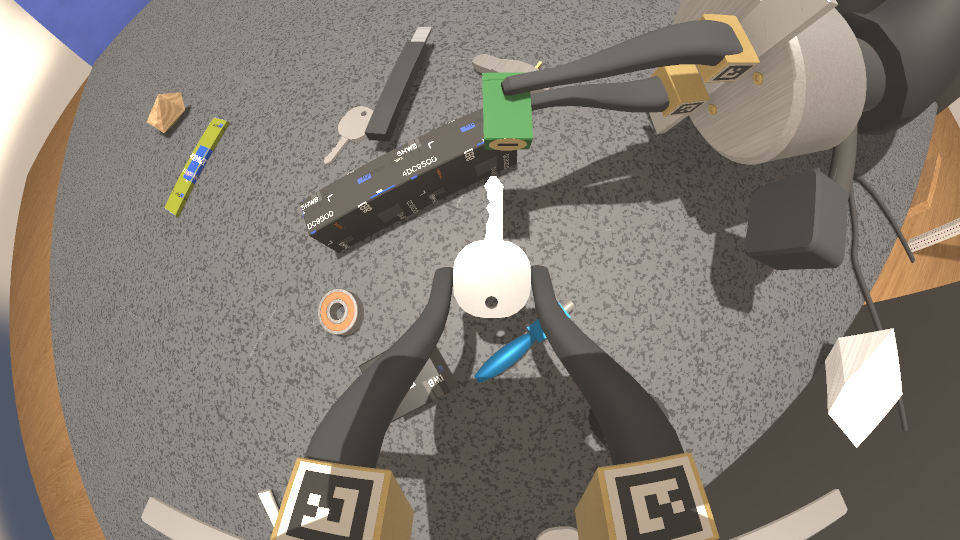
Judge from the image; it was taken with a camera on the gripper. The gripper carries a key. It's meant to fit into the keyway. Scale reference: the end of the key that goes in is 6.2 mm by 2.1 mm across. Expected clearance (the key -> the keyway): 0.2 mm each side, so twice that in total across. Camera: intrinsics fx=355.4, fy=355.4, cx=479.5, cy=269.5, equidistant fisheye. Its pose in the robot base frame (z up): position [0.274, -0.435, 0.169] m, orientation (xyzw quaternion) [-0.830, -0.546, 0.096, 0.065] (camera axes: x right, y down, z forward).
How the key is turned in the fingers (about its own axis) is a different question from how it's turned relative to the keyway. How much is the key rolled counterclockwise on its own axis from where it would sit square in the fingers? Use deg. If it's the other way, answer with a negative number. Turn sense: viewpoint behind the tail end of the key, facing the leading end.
0

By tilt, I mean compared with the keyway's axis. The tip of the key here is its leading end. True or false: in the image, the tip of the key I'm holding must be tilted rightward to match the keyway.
False

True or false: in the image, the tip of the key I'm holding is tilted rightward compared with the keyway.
True

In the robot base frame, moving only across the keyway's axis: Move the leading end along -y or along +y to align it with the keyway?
+y

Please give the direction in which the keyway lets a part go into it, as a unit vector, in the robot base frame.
[-0.89, 0.38, 0.24]

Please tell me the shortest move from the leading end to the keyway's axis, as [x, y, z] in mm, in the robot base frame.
[1.9, 4.5, 0.1]

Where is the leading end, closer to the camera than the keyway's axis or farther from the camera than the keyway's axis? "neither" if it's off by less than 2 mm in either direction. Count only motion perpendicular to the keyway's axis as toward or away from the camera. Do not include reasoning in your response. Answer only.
neither

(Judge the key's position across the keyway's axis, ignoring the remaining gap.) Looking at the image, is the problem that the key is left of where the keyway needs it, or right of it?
It's left of it.

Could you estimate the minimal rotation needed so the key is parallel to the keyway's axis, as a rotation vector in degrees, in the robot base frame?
[0, 0, 2]
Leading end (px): (493, 177)
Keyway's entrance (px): (507, 144)
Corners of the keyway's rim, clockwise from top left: (497, 143), (518, 143), (517, 145), (497, 146)
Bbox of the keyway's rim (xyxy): [497, 143, 518, 146]
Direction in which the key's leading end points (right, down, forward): [0.02, -1.00, -0.03]
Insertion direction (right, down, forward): [-0.02, -1.00, -0.03]

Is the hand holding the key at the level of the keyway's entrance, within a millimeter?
No
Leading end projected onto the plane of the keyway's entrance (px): (492, 145)
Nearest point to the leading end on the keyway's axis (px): (509, 176)
